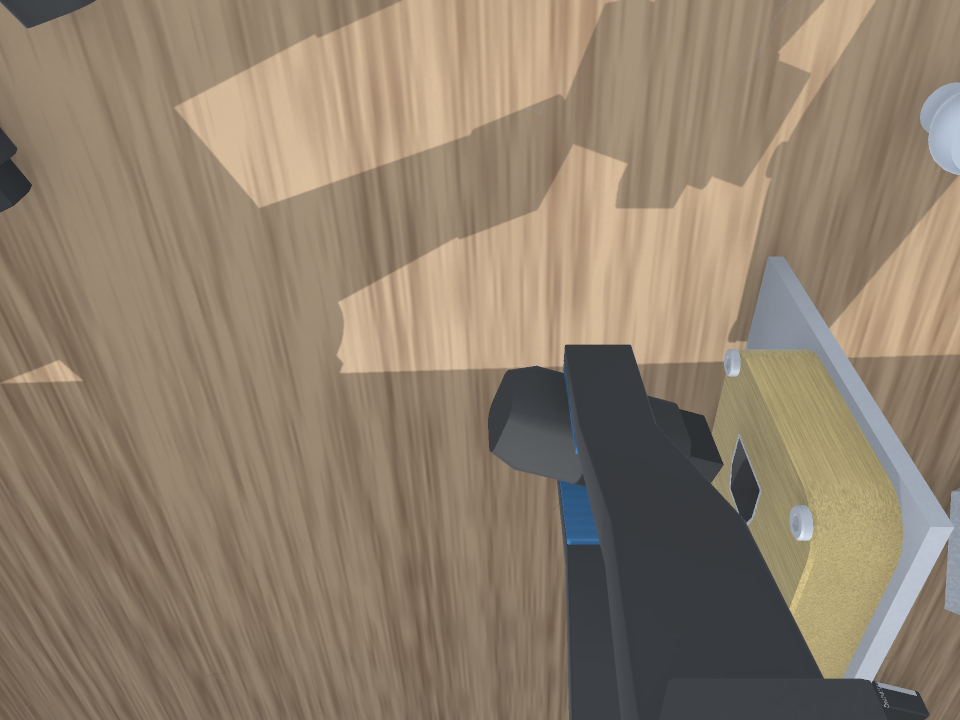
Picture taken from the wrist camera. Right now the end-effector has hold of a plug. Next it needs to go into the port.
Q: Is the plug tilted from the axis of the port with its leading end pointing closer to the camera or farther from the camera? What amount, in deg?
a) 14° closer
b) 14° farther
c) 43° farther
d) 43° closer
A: b
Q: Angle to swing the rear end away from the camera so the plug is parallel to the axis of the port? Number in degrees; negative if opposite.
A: 14
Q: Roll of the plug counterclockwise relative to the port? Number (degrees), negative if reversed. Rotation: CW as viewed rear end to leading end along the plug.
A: 1
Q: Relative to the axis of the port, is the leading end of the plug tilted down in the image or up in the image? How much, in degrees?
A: down, 13°
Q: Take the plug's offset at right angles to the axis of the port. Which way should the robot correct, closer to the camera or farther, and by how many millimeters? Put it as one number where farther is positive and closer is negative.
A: +3 mm
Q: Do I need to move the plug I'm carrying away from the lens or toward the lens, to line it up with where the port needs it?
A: I need to move it away from the lens.
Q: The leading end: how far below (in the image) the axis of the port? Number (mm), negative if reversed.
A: -5
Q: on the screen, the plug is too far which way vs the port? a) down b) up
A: b
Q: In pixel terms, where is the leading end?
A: (699, 461)
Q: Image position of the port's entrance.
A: (742, 485)
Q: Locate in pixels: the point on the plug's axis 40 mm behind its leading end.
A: (537, 420)
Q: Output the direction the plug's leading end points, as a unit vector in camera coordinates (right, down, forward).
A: [0.95, 0.25, 0.21]
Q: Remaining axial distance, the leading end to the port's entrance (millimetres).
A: 11 mm
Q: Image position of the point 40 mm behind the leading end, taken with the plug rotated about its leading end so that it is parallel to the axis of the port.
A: (525, 461)
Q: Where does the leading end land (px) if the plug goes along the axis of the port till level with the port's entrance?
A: (746, 461)
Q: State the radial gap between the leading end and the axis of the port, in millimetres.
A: 6 mm
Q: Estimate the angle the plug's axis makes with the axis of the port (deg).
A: 19°
